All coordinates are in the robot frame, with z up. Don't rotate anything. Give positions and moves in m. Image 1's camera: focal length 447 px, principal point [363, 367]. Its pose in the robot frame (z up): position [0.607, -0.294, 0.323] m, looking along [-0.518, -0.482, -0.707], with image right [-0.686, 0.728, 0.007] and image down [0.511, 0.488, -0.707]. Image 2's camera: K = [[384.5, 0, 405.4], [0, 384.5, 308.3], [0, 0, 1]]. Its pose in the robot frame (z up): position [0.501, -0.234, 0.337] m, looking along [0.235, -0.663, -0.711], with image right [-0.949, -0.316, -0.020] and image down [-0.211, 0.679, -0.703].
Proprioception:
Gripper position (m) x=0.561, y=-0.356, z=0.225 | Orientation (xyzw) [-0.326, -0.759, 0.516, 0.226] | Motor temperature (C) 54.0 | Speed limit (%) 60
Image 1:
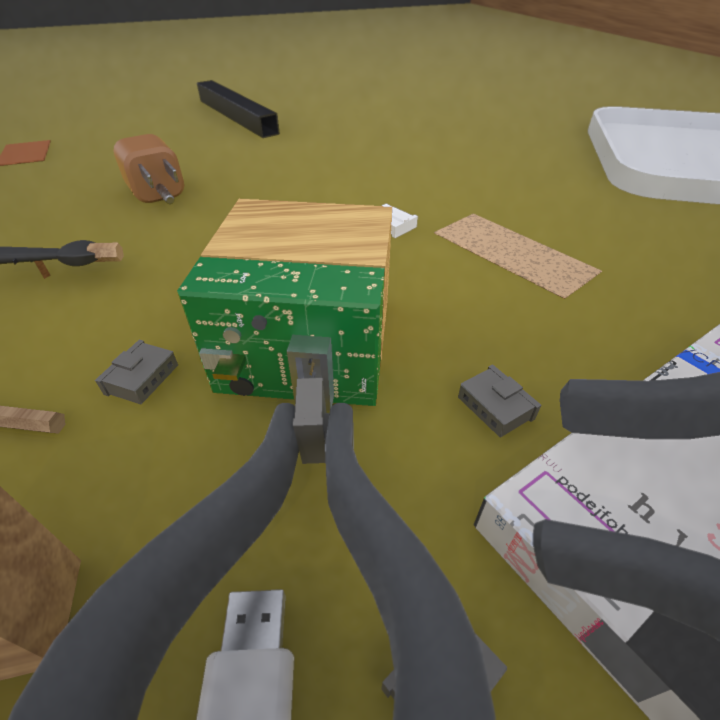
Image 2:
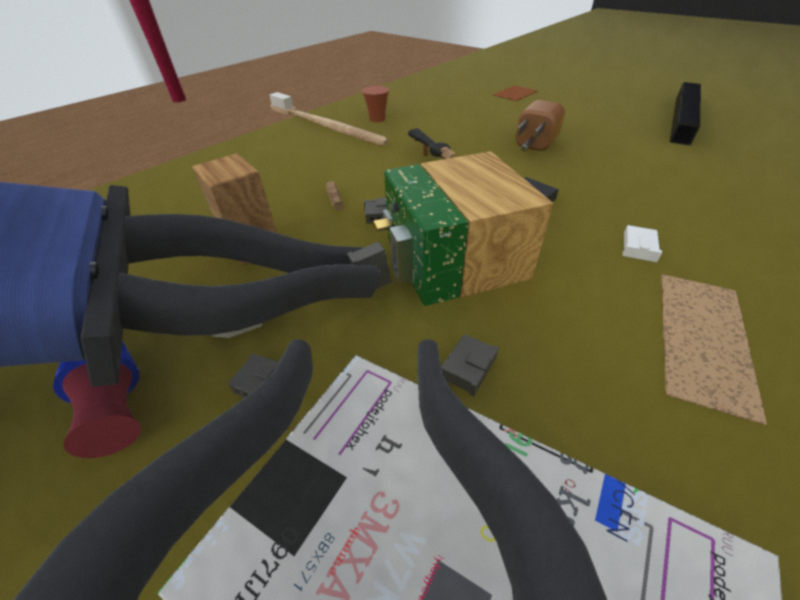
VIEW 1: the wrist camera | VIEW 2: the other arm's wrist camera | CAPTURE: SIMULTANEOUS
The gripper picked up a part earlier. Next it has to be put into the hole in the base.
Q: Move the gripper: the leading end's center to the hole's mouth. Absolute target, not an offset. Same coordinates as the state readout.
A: x=0.558, y=-0.360, z=0.226

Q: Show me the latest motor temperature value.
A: 54.0 C
